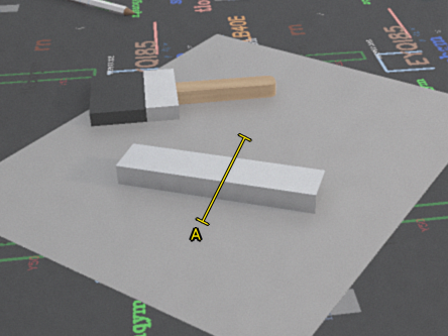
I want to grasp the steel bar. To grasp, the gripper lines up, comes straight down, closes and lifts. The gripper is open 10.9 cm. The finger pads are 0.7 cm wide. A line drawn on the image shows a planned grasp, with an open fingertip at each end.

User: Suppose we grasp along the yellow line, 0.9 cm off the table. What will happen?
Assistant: It's held firmly, and lifts cleanly.
